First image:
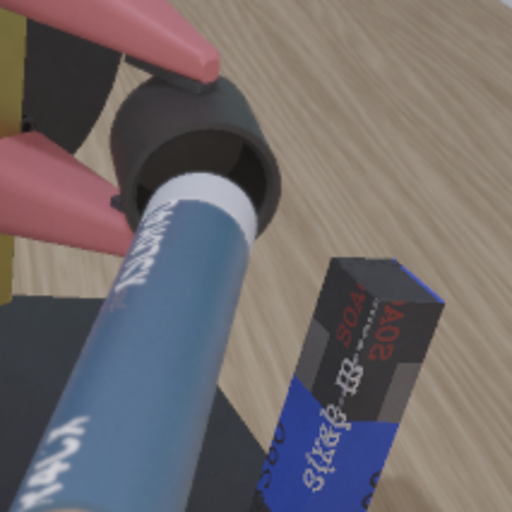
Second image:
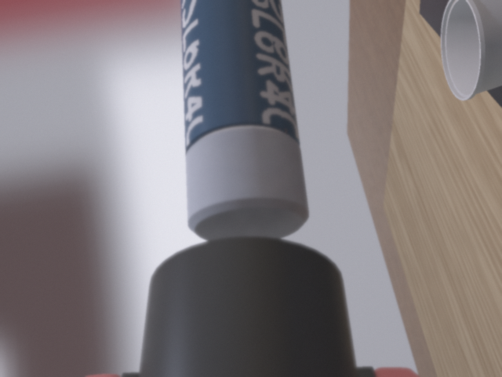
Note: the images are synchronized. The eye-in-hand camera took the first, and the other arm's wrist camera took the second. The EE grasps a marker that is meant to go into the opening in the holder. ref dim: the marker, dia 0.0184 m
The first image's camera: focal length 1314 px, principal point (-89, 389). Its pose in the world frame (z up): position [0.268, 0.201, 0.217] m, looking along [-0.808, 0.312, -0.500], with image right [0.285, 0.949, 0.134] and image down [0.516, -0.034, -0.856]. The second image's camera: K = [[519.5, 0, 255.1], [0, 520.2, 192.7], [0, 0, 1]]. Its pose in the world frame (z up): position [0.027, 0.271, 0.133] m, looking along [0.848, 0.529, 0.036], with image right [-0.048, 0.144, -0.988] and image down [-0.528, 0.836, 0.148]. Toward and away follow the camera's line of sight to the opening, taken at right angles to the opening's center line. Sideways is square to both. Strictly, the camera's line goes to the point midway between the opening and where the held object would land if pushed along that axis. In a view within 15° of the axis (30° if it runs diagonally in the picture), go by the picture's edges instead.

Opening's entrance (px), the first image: (202, 195)
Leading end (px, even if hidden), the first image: (200, 223)
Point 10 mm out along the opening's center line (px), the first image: (211, 221)
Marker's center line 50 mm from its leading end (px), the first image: (151, 361)
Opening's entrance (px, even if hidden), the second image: (246, 291)
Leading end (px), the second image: (249, 227)
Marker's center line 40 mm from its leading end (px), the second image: (232, 19)
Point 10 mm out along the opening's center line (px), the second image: (245, 233)
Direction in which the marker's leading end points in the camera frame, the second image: [0.08, 0.92, -0.39]
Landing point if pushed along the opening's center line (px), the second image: (250, 285)
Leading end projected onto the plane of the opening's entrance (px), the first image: (191, 197)
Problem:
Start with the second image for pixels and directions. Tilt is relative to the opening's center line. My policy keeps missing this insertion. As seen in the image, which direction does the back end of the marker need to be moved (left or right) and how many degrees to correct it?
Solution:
Right, 3 degrees
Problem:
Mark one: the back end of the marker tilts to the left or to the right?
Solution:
left
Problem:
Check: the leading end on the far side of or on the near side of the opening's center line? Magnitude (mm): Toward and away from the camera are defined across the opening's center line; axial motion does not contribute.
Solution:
Near side, 1.7 mm
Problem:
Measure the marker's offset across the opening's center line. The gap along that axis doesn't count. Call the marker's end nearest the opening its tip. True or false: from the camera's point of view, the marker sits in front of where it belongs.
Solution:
True
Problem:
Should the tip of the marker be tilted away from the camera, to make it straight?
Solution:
No
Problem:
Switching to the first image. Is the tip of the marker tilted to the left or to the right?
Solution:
The tip is tilted to the right.
